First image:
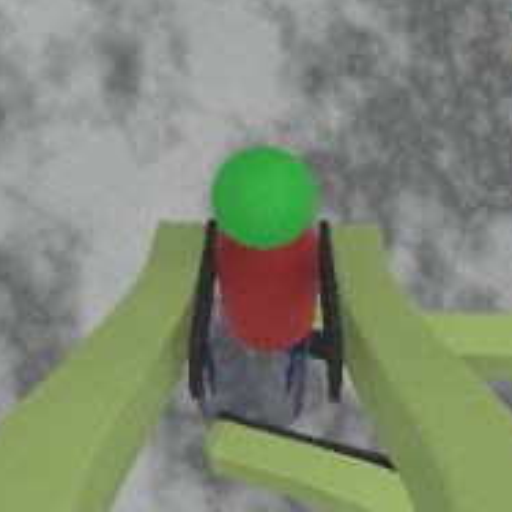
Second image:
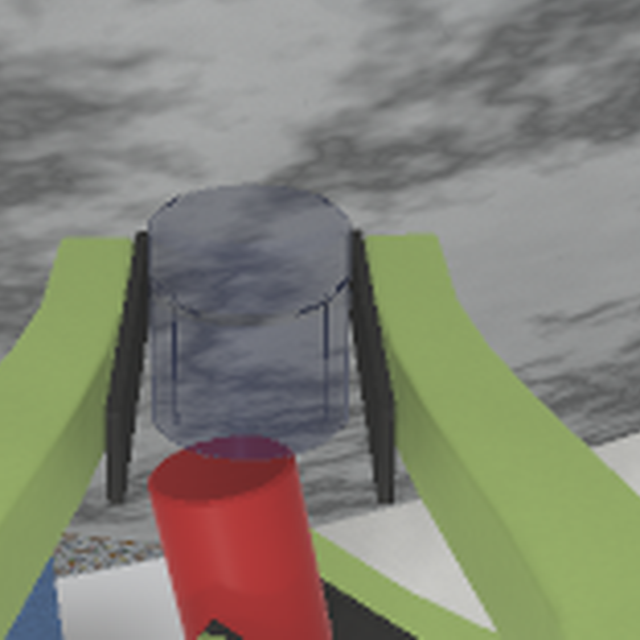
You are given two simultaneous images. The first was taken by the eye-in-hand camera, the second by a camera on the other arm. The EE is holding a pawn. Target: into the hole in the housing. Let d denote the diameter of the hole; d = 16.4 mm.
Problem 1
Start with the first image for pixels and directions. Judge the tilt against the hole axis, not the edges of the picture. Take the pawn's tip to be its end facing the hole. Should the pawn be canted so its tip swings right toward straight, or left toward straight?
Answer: Left
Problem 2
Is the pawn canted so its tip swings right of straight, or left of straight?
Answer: Right
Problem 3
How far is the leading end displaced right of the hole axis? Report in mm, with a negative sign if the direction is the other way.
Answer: +3.3
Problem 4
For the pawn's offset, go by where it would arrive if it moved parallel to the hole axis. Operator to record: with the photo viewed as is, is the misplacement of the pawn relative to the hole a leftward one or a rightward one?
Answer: Rightward
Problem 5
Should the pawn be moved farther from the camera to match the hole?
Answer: No
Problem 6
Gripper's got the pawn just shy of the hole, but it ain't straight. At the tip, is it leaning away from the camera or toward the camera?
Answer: Away
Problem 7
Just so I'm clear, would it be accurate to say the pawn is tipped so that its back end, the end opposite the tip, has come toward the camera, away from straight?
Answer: Yes
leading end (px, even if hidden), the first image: (269, 309)
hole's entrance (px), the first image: (250, 334)
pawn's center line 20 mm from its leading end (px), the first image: (267, 263)
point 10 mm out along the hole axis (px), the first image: (250, 305)
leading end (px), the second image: (220, 467)
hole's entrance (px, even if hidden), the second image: (250, 416)
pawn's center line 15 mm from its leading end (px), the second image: (245, 581)
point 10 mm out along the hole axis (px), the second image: (250, 495)
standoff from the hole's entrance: 5.0 mm
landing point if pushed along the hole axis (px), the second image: (219, 426)
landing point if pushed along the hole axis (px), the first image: (269, 324)
